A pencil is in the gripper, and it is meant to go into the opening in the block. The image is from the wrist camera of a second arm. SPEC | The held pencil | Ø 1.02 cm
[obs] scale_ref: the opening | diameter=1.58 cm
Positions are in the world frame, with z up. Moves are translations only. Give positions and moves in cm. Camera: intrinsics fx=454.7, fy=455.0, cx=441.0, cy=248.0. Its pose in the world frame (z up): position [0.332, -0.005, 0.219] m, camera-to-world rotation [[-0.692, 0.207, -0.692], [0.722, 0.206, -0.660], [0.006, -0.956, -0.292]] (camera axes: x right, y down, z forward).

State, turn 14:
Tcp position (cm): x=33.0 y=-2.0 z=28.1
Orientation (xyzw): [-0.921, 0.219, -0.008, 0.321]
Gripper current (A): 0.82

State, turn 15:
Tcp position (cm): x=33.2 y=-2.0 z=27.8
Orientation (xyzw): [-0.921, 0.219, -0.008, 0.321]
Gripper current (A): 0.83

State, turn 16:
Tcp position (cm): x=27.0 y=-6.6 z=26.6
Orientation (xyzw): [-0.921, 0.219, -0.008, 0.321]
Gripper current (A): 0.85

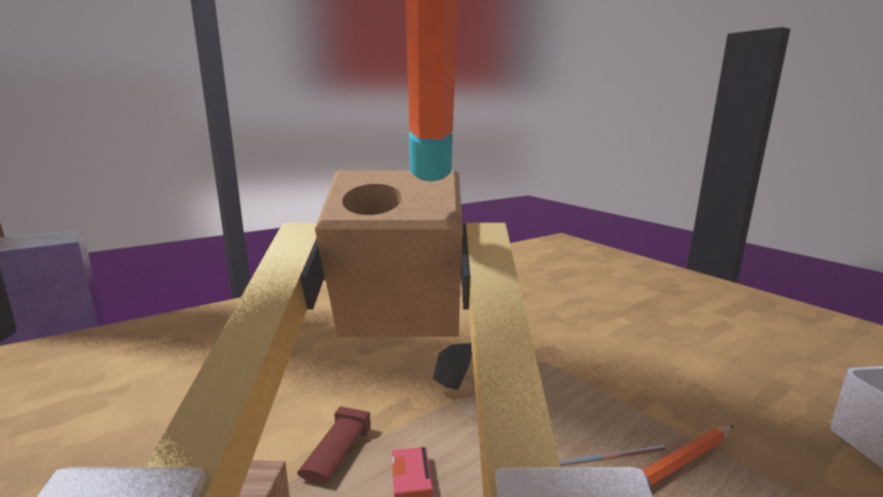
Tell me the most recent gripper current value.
0.85 A
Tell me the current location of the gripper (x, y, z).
x=27.0 y=-6.6 z=26.6
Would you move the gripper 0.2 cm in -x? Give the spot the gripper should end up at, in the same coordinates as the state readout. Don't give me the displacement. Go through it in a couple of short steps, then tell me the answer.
Now at x=27.0 y=-6.6 z=26.6
Move by x=-0.2 y=0.0 z=0.0
x: 27.0 - 0.2 = 26.8
y: -6.6 + 0.0 = -6.6
z: 26.6 + 0.0 = 26.6
So: x=26.8 y=-6.6 z=26.6
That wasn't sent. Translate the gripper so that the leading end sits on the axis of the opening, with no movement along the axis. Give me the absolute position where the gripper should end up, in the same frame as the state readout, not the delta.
x=27.9 y=-8.0 z=26.7
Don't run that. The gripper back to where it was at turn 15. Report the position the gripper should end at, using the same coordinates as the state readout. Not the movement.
x=33.2 y=-2.0 z=27.8
